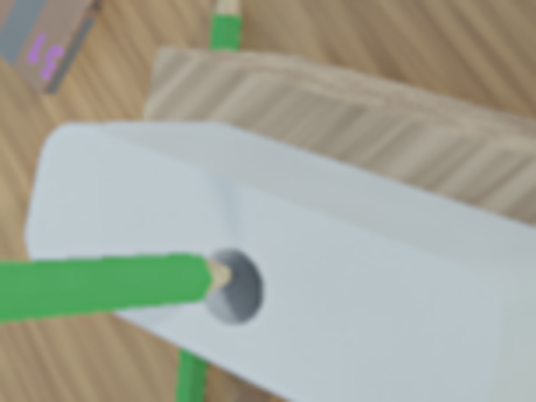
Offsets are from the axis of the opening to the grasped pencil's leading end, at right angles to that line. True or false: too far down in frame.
False
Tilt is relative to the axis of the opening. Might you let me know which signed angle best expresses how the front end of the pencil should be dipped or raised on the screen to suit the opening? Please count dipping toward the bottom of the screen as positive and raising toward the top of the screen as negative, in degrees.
-3°
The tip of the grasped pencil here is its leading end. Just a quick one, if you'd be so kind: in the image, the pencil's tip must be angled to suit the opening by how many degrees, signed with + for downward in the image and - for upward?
-3°
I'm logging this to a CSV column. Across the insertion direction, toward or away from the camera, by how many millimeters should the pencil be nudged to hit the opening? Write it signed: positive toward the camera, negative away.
-2.7
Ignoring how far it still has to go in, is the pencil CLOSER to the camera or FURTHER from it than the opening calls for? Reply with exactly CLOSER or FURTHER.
CLOSER
